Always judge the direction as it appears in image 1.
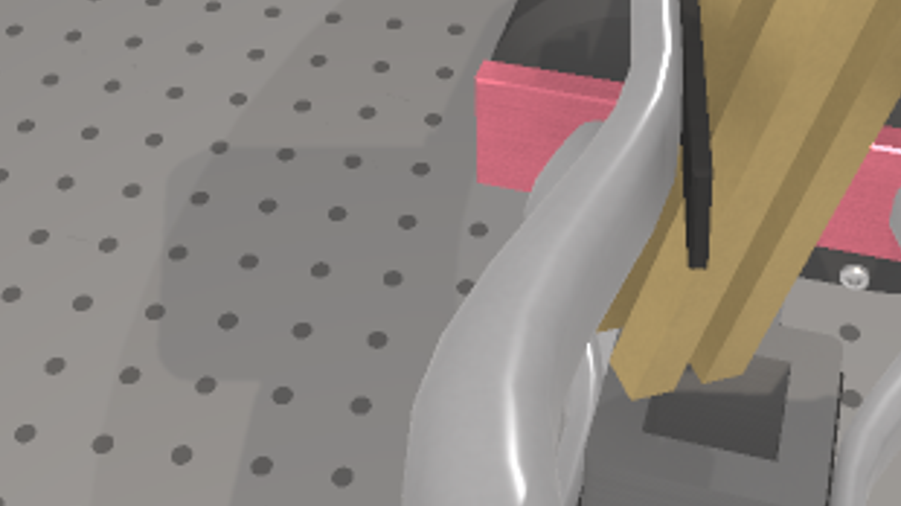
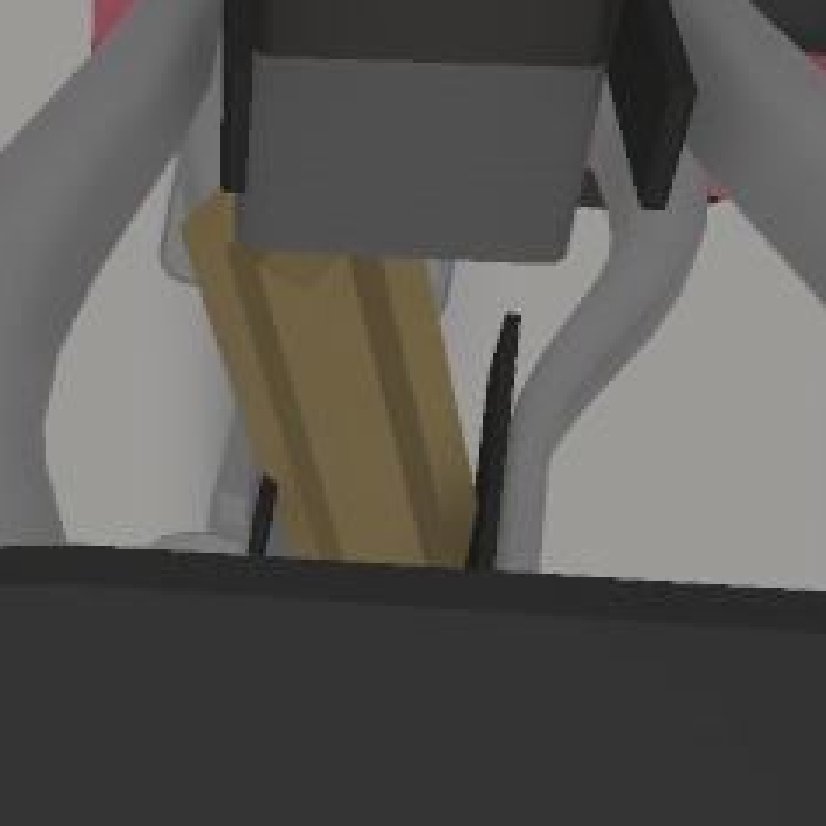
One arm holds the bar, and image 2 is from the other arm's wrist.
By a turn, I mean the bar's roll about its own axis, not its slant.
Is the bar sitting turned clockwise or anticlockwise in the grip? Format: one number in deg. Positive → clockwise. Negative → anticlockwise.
-28
